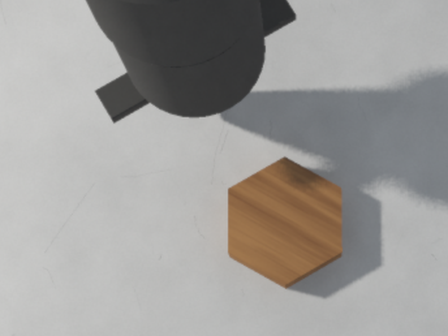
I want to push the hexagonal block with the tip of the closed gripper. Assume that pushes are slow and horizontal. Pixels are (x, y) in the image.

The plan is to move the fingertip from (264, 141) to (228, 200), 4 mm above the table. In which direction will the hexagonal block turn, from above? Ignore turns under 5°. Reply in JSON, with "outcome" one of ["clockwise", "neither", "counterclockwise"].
{"outcome": "counterclockwise"}

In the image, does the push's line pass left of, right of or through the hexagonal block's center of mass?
Left of it

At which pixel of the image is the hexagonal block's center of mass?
(285, 222)
